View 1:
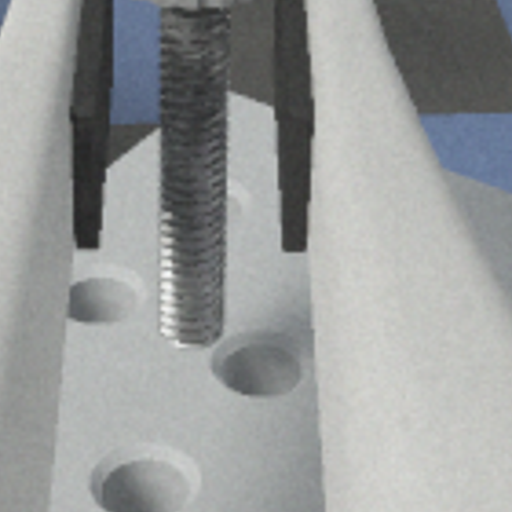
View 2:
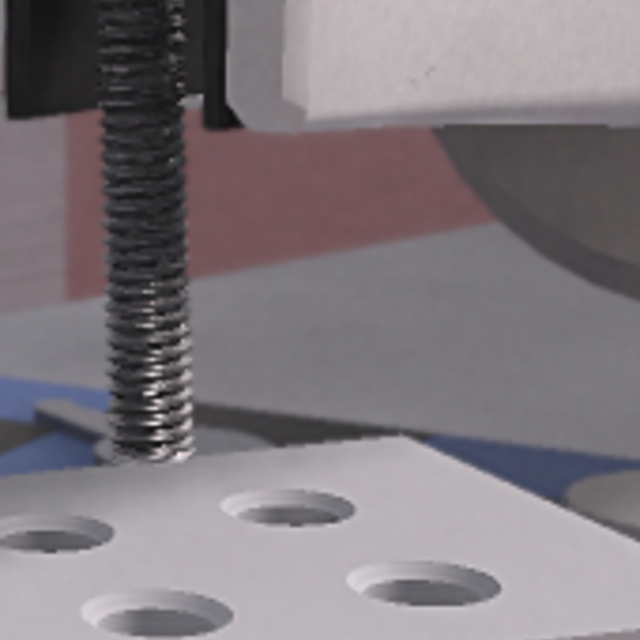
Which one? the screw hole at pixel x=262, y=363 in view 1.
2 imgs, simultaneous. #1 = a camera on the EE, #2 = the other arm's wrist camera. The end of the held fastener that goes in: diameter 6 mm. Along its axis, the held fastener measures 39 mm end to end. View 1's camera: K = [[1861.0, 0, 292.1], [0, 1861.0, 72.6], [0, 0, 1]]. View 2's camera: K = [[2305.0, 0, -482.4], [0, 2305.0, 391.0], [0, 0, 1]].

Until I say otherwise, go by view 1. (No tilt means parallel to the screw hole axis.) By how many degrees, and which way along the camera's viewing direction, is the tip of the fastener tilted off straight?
3° toward the camera
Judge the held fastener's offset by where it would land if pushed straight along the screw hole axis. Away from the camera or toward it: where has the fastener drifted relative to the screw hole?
Toward it
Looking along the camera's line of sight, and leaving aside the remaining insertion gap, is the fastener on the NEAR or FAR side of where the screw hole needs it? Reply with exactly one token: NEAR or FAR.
NEAR
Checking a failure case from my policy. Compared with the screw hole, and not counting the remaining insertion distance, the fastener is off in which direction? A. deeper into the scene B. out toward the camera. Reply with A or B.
B
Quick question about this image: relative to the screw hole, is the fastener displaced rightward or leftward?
It's displaced leftward.
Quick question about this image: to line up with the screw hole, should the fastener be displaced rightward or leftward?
It should be displaced rightward.
